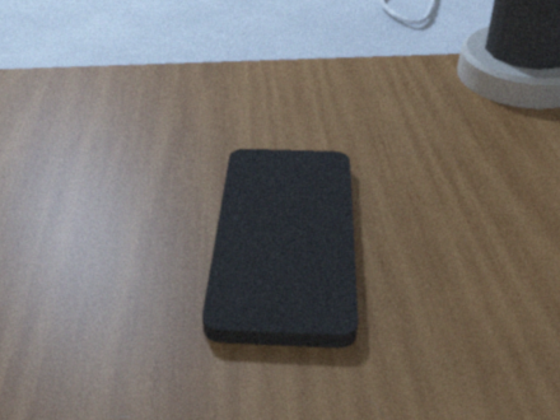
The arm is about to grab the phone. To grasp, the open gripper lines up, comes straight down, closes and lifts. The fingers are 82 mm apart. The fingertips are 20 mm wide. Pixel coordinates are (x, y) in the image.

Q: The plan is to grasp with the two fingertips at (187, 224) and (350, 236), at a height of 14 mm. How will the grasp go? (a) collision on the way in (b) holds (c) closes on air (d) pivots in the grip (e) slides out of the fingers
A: c
